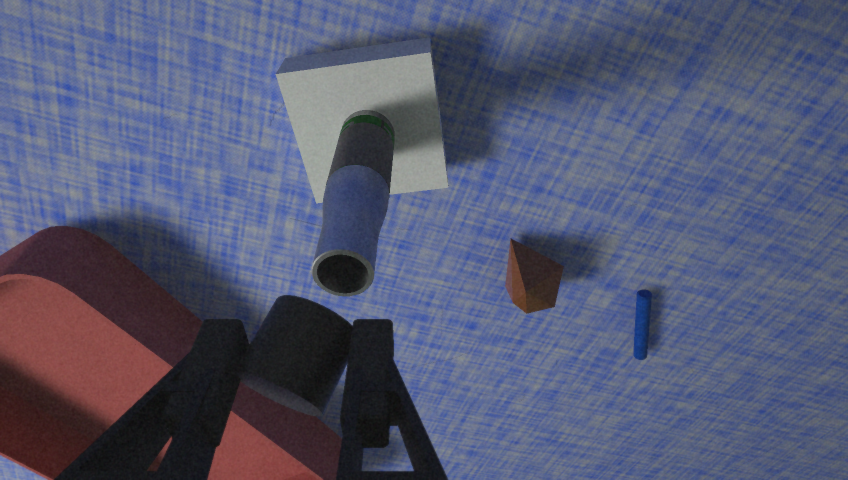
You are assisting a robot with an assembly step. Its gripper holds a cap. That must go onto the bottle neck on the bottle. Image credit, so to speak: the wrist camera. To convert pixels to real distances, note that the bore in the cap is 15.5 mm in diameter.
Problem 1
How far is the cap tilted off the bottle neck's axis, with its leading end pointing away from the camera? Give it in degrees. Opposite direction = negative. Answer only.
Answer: -25.1
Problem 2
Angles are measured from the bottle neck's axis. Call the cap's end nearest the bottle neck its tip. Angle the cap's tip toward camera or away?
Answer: away
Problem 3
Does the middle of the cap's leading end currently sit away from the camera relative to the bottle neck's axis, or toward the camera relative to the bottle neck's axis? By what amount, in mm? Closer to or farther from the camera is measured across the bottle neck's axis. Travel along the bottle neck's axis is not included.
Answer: 1.9 mm toward
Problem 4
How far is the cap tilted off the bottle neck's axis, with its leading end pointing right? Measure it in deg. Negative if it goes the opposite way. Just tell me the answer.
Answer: 15.8
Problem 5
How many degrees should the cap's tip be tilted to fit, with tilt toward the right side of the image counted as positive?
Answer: -15.8°
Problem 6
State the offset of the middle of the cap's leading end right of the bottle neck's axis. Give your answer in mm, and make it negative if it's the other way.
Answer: -3.3
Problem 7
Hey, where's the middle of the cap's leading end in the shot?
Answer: (318,319)
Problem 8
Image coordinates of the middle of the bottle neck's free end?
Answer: (342,274)
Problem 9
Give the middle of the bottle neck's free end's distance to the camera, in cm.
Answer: 12.7 cm
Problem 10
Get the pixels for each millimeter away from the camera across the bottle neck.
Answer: 3.2
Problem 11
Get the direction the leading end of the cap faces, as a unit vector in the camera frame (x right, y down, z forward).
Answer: [0.36, -0.79, 0.49]
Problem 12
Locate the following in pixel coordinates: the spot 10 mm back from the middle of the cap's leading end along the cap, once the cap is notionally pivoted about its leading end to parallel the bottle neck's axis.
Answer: (310,357)
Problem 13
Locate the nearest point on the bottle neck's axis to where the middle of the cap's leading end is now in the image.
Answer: (333,328)
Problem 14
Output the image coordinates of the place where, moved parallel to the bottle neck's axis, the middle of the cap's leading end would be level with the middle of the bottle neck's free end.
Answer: (329,265)
